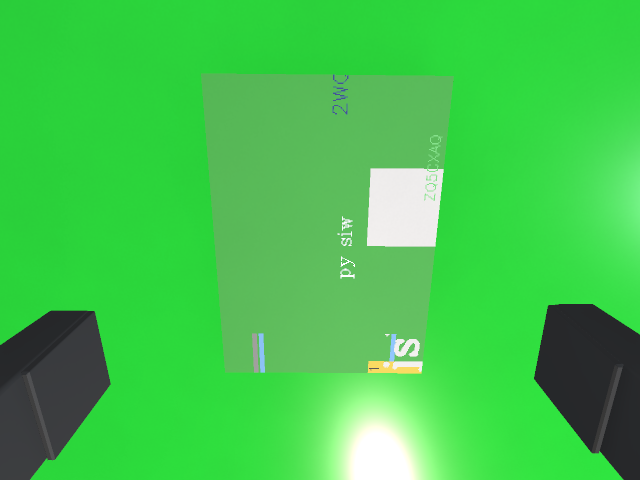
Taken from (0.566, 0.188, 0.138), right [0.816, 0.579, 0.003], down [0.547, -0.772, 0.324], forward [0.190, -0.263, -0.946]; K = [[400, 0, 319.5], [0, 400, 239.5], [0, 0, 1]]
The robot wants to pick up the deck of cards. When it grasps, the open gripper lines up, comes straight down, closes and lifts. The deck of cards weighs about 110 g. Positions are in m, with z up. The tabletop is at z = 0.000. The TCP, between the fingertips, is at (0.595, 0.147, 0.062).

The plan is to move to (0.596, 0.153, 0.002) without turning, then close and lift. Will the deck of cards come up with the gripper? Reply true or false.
true

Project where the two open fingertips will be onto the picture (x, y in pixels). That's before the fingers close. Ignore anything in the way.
(195, 241) and (463, 237)

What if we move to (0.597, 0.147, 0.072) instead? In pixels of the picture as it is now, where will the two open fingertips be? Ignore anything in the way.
(89, 381) and (572, 374)

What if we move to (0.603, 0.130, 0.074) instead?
(70, 457) and (535, 451)

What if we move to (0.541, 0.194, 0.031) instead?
(48, 22) and (450, 16)

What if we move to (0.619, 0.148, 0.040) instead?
(222, 341) and (560, 337)
